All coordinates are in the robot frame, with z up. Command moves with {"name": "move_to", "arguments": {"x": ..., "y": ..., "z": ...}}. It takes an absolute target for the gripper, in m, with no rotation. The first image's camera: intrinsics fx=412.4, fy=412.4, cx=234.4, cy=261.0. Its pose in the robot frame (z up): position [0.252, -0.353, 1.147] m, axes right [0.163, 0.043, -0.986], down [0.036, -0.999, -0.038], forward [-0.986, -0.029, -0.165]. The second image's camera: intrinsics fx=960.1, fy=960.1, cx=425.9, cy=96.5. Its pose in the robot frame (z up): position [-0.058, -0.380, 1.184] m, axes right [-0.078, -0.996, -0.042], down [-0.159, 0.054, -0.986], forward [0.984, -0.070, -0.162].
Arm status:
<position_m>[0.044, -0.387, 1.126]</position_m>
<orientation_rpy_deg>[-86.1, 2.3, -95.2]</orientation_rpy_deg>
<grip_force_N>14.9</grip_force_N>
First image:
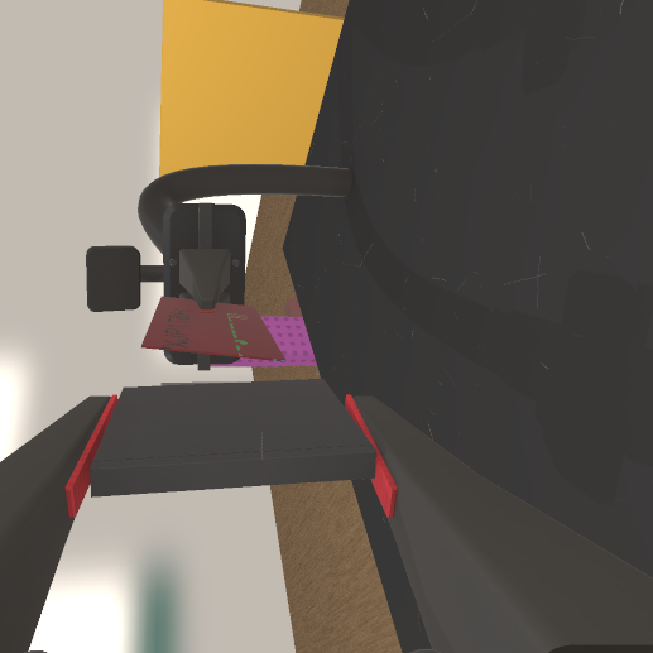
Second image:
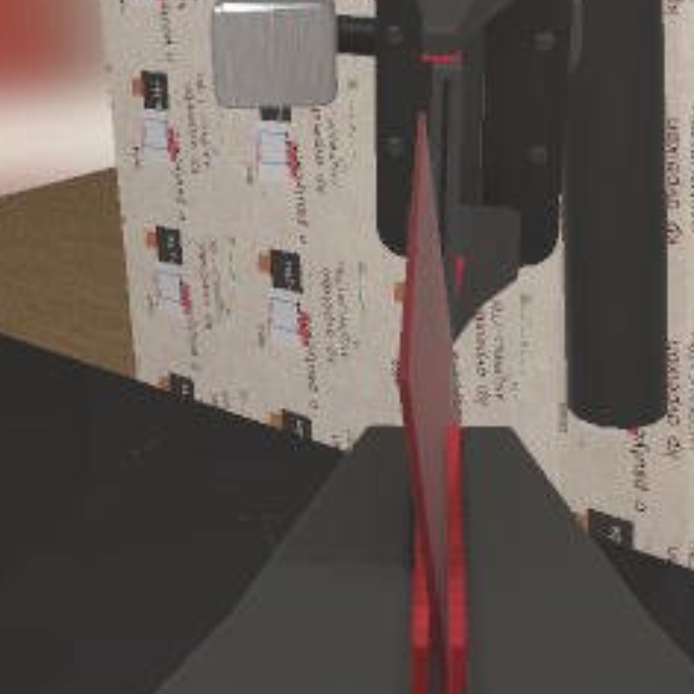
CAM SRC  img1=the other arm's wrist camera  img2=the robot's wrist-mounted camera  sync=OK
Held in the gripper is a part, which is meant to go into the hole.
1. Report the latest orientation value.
[-86.1, 2.3, -95.2]

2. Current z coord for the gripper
1.126
